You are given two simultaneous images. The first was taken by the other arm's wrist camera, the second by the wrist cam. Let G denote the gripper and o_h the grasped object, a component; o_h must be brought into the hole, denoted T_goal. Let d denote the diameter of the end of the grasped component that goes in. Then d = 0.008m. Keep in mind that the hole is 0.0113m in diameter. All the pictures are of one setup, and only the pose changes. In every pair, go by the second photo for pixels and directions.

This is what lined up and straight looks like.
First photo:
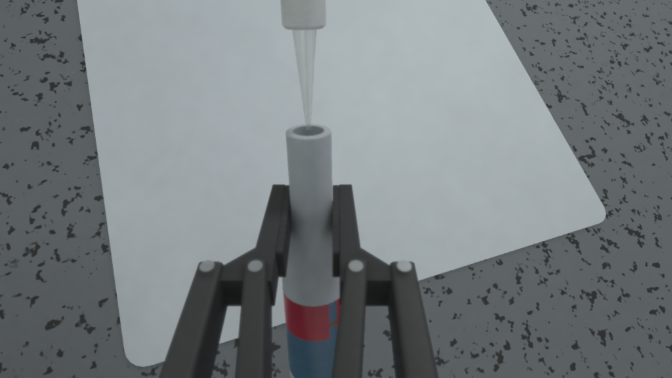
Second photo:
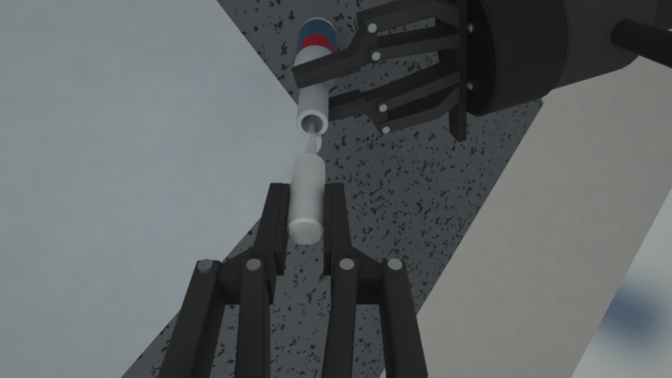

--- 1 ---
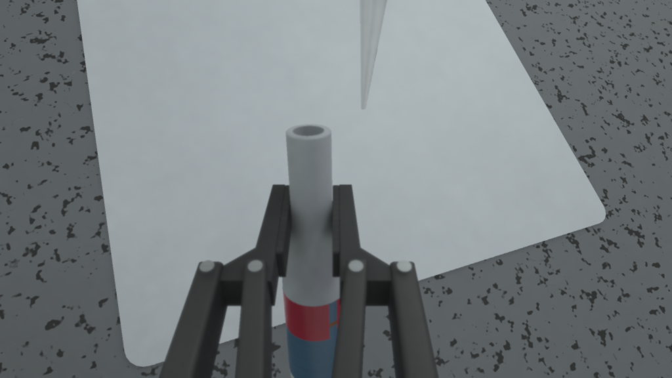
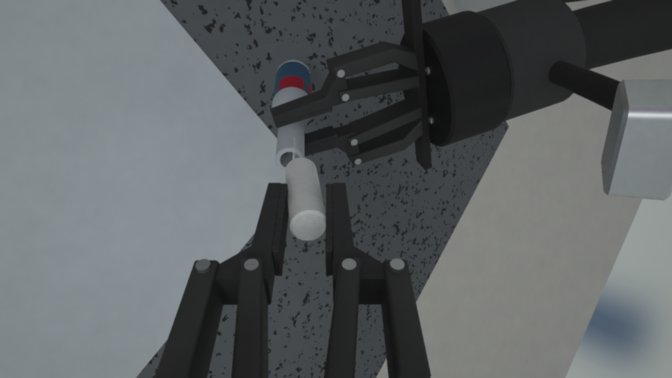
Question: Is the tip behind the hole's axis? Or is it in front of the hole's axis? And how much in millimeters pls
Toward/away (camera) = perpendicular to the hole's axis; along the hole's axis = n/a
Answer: In front, 20.4 mm
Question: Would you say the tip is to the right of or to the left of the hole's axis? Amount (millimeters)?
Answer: Right, 2.6 mm
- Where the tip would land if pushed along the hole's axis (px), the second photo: [295, 128]

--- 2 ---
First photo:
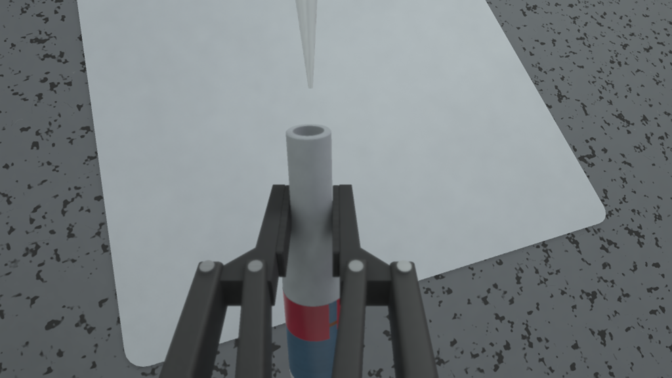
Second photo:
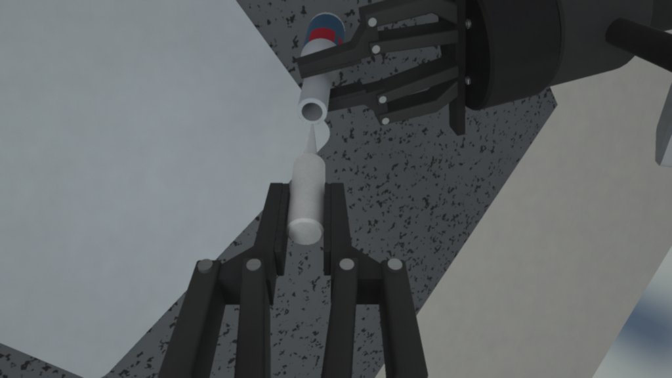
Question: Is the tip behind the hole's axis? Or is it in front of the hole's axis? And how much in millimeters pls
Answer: In front, 2.0 mm
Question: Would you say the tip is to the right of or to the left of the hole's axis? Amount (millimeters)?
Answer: Right, 1.2 mm
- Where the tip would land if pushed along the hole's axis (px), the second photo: [314, 109]

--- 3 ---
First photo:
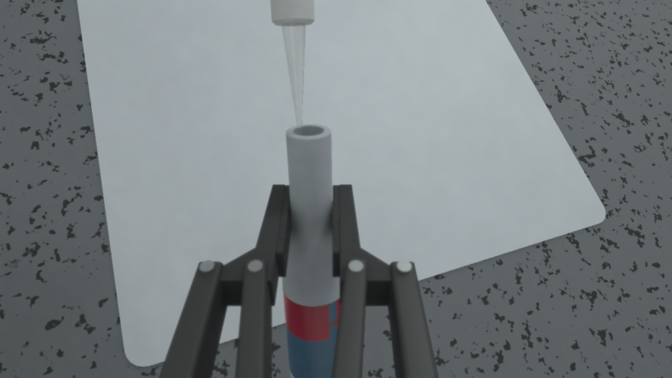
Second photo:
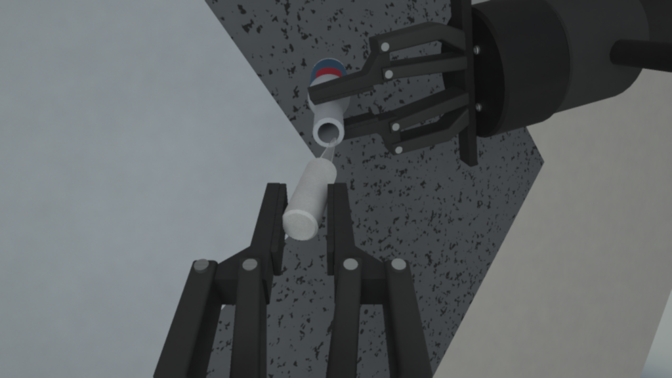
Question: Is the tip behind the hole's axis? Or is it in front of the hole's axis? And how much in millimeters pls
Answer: Behind, 2.3 mm
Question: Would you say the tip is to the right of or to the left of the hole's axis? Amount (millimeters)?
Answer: Right, 3.2 mm
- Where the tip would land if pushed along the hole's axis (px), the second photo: [334, 137]

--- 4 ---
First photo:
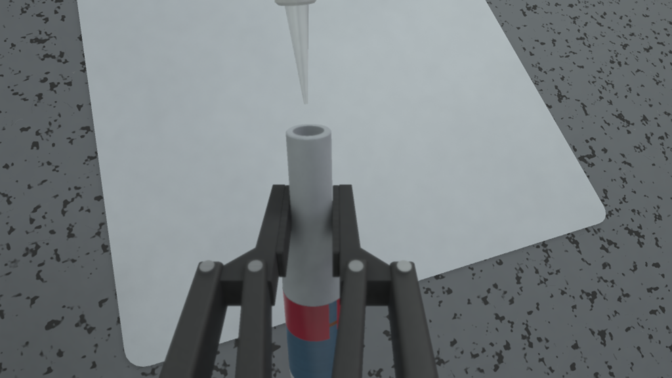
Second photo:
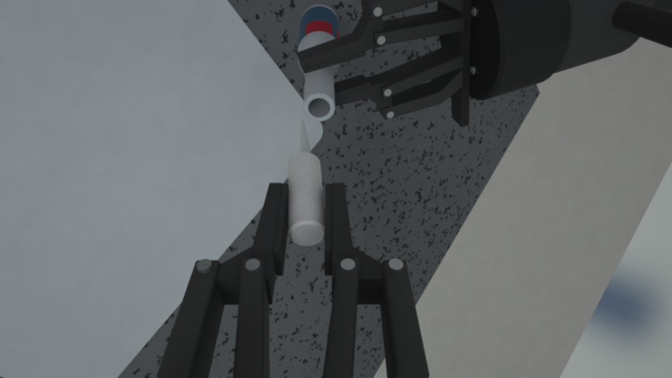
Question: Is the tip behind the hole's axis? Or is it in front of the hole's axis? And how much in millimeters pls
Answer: Behind, 3.4 mm
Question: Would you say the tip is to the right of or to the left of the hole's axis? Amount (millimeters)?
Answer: Left, 8.3 mm
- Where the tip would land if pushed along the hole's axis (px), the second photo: [302, 113]

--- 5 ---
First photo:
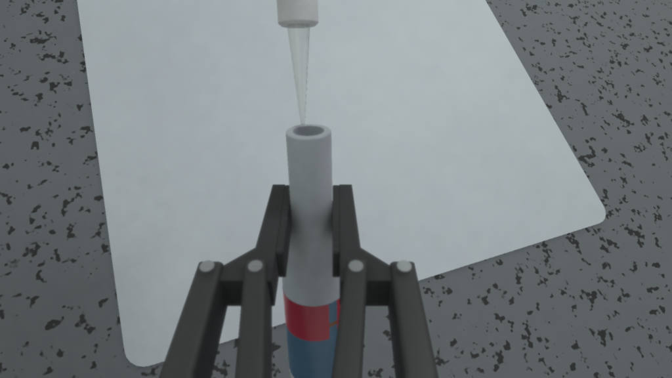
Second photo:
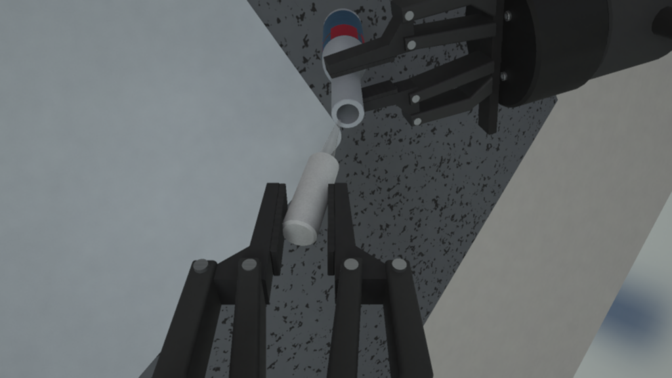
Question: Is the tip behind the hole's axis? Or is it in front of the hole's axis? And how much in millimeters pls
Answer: Behind, 2.9 mm
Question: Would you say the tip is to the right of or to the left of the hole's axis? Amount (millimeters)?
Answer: Left, 4.3 mm
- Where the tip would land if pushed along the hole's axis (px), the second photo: [339, 119]
